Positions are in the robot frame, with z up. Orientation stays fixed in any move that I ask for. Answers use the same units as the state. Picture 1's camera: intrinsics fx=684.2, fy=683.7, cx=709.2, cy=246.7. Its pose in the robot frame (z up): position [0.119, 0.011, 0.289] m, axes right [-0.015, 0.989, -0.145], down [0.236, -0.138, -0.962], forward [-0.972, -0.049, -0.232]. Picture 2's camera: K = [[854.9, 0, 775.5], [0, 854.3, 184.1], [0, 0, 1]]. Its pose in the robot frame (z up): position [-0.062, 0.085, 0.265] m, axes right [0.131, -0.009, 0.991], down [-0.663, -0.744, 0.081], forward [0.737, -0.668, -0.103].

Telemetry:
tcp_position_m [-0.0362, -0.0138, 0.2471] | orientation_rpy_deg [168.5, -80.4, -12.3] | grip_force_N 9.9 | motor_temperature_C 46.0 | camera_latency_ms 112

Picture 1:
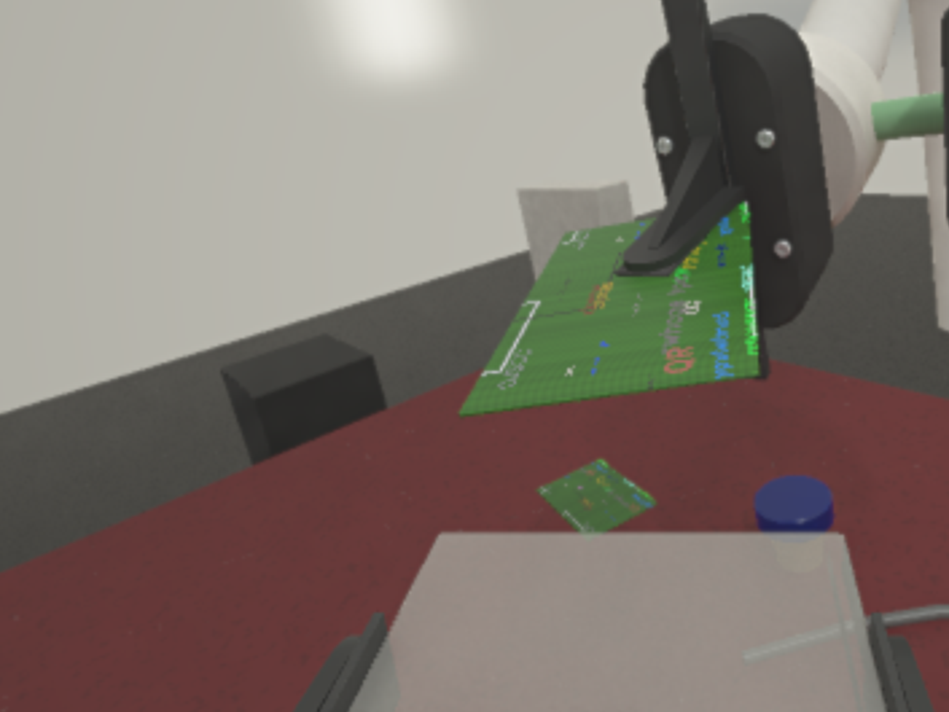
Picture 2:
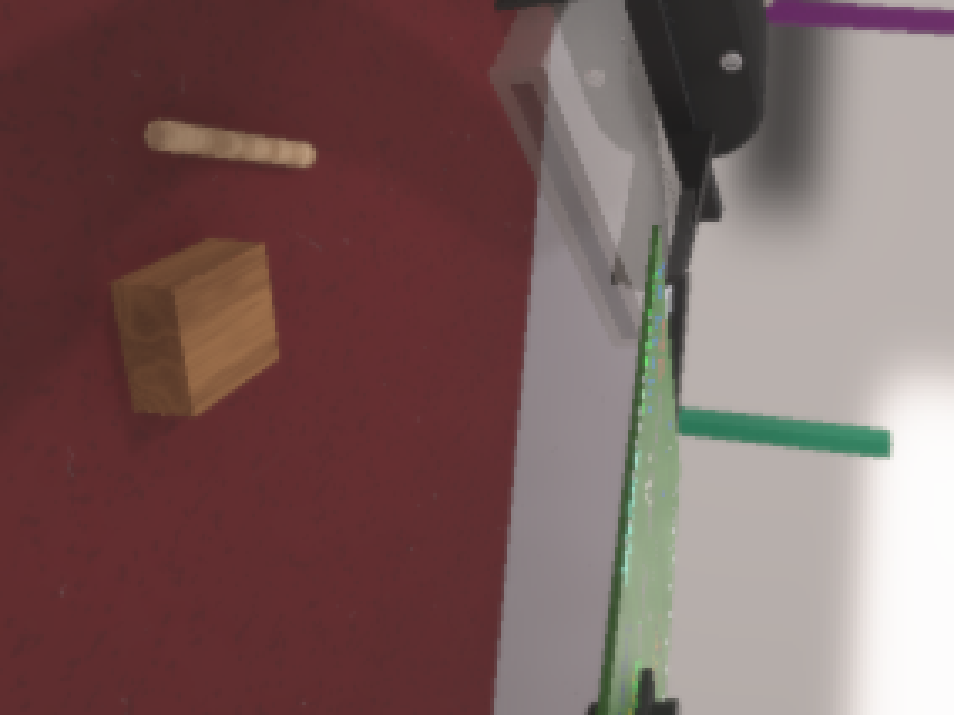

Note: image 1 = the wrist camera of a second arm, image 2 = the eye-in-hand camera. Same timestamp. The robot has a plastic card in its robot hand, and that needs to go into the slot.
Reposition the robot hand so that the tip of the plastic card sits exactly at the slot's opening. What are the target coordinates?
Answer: [-0.0166, -0.0082, 0.2295]
